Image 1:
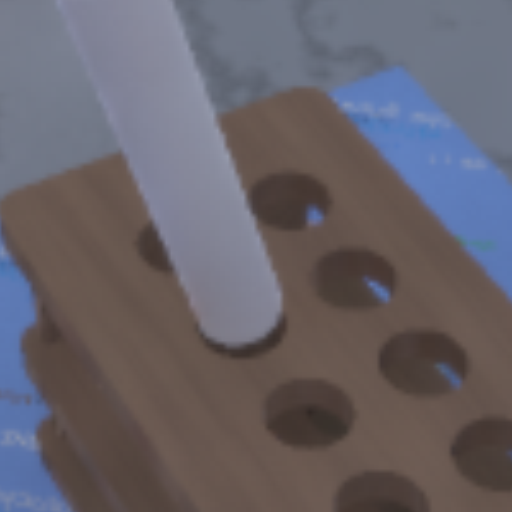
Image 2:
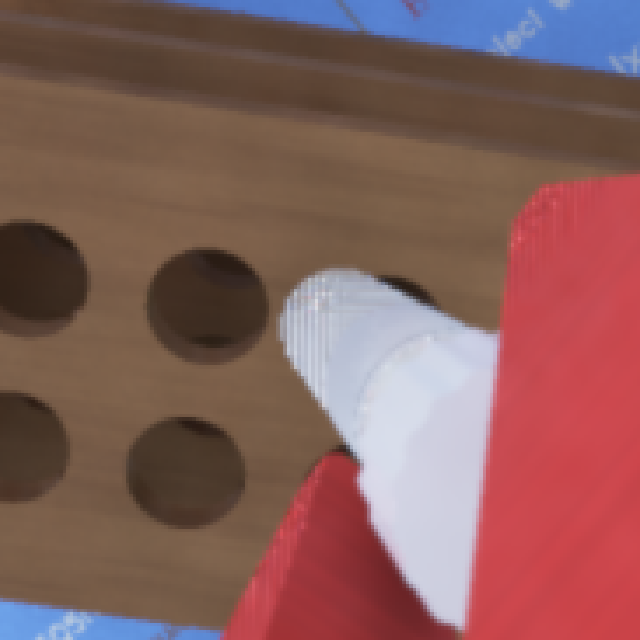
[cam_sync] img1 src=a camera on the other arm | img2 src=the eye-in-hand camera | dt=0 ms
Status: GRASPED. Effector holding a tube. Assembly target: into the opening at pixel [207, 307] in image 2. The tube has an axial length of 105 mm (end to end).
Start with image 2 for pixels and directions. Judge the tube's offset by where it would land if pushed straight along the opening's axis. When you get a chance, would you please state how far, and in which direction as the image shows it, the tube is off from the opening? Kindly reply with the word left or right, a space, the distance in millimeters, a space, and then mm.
right 12.0 mm

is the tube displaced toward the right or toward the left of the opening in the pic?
toward the right

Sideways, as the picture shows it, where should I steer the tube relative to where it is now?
Further left

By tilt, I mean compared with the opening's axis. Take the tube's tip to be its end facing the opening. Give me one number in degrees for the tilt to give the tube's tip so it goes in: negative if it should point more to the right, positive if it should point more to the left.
-4°

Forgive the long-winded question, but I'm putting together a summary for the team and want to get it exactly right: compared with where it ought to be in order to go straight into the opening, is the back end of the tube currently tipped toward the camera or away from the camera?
Toward

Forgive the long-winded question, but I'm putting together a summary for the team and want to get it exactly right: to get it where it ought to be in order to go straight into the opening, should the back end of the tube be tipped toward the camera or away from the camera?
Away

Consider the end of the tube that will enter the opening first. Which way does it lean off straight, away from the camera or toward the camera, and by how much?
Away from the camera, 15°

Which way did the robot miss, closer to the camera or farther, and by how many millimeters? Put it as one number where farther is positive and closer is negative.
-3.9 mm

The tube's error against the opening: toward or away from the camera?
Toward

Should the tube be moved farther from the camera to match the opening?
Yes
